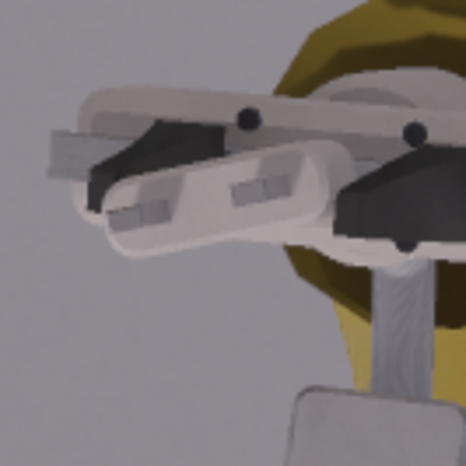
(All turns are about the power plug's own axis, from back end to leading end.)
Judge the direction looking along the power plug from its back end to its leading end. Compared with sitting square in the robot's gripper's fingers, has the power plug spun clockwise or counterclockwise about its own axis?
clockwise

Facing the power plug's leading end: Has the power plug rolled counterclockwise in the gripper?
yes
